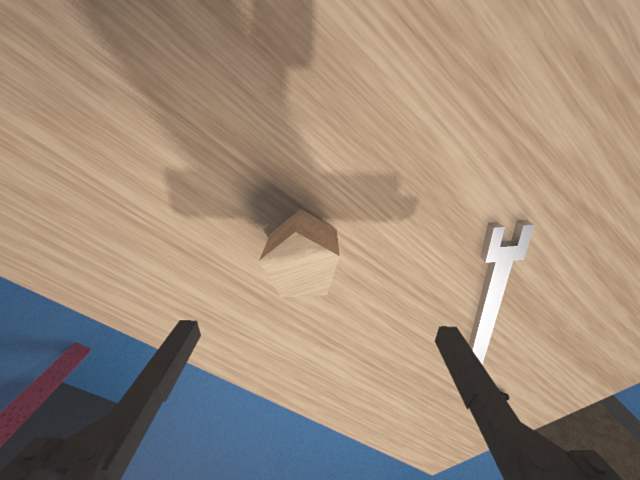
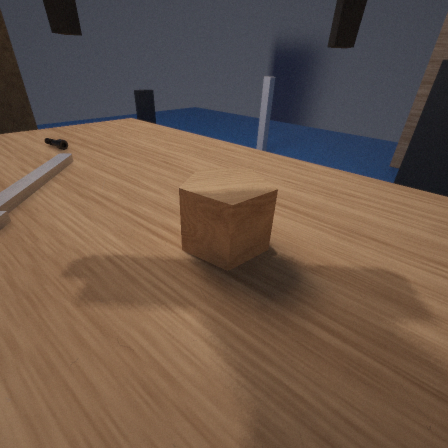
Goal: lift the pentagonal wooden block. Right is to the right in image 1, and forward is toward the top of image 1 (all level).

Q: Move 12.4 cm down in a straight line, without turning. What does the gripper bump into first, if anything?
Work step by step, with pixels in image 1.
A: Path of the gripper's tip: (317, 330) to (320, 221)
Height above the table: 11.1 cm to -1.3 cm
After 11.2 cm, a finger hits the table at (256, 220).
Answer: The table
